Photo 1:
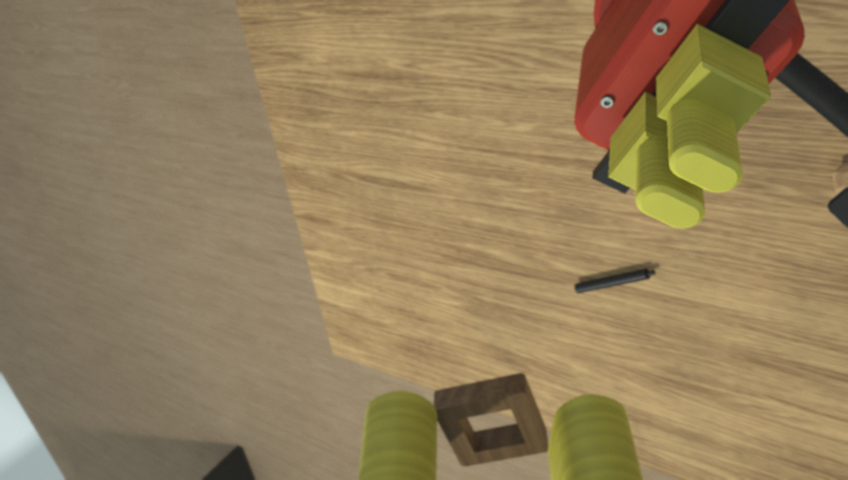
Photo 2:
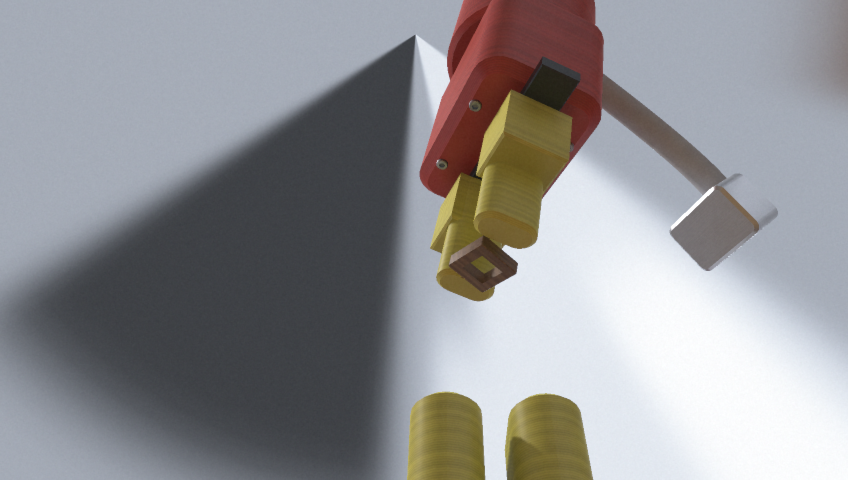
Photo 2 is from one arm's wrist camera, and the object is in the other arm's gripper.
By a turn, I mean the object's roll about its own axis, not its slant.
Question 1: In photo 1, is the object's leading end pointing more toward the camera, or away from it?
away
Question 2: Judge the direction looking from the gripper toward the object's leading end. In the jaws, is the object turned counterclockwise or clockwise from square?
counterclockwise
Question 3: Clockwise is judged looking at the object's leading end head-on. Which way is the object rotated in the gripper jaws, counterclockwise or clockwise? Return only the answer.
clockwise
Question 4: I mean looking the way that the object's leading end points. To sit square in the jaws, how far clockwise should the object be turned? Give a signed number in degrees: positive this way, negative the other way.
+20
